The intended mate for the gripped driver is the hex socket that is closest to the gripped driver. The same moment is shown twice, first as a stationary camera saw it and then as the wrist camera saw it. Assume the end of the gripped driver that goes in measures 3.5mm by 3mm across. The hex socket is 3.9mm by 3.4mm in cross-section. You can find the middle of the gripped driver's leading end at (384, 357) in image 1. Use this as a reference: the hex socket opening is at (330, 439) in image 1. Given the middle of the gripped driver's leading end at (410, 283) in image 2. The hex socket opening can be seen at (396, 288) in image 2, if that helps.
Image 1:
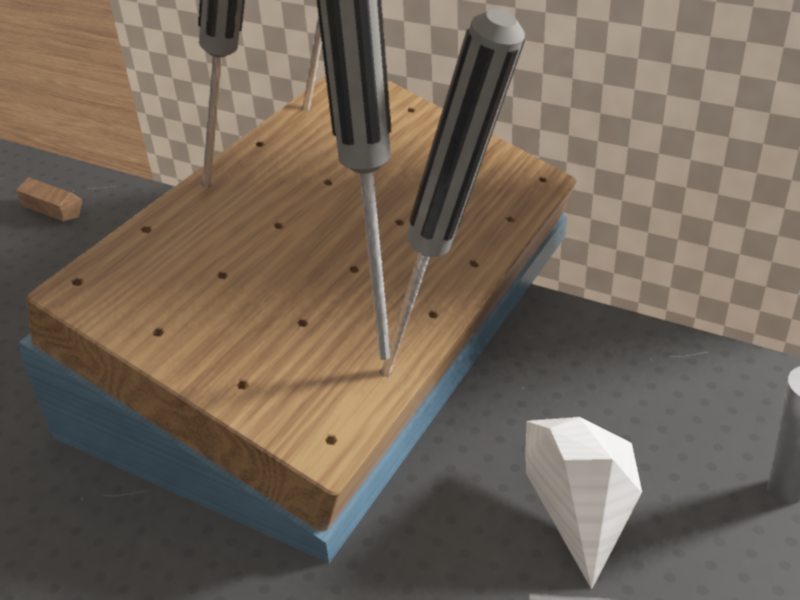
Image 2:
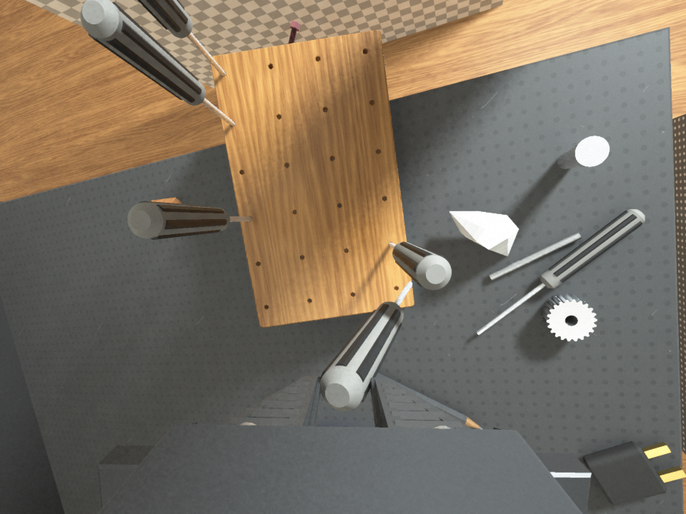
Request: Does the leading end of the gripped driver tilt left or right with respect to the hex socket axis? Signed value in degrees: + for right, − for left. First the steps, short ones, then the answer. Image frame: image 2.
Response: Leading end at (410, 283)
50 mm back along its center line: (396, 304)
If it were straight, that would be at (426, 301)
The difference has a component of 28.7 px left
At about 1.83 px/mm, that's 28.7 / 1.83 = 15.7 mm
Its rear end leans asin(15.7 / 50) = 18° that way, so its leading end points right
=> 18
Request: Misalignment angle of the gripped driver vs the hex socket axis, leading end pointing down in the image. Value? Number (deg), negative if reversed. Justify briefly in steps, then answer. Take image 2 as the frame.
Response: Leading end at (410, 283)
50 mm back along its center line: (396, 304)
If it were straight, that would be at (426, 301)
The difference has a component of 3.7 px down in the image
At about 1.78 px/mm, that's 3.7 / 1.78 = 2.1 mm
Its rear end leans asin(2.1 / 50) = 2° that way, so its leading end points up in the image
=> -2
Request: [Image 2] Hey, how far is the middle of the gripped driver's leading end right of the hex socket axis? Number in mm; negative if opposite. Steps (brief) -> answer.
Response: Leading end at (410, 283), hex socket at (396, 288)
Gap along the axis ≈ 37.2 mm
Pushed straight in, it lands at (401, 274)
Its miss has a component of 5.1 px right
Scale that way ≈ 1.25 px/mm
Offset = 5.1 / 1.25 = 4.1 mm
=> 4.1
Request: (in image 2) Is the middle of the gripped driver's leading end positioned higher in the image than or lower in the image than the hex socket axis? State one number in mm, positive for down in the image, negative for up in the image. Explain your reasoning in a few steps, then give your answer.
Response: Leading end at (410, 283), hex socket at (396, 288)
Gap along the axis ≈ 37.2 mm
Pushed straight in, it lands at (401, 274)
Its miss has a component of 13.9 px up in the image
Scale that way ≈ 1.23 px/mm
Offset = 13.9 / 1.23 = 11.3 mm
=> -11.3
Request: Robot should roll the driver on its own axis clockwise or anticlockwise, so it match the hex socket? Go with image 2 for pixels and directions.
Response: anticlockwise
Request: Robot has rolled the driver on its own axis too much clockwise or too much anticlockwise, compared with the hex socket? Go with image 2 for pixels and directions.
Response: clockwise
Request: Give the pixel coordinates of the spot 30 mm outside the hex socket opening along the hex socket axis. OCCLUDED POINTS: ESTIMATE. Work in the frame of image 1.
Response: (346, 383)
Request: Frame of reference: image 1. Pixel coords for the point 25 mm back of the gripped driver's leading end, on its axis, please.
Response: (377, 291)
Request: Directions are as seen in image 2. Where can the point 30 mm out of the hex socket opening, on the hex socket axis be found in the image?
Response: (402, 297)
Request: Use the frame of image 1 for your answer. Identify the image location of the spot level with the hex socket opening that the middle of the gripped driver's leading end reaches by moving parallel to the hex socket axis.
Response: (362, 427)
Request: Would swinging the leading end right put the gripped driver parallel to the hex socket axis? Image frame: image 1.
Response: No
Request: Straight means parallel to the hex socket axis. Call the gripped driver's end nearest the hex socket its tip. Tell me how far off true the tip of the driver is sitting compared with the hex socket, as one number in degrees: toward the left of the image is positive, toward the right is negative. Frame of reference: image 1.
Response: -17°
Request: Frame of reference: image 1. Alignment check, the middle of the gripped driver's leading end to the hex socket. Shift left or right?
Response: Left
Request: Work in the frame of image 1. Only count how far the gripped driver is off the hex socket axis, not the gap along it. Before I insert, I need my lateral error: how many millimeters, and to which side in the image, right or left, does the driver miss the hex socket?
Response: 8.7 mm, right
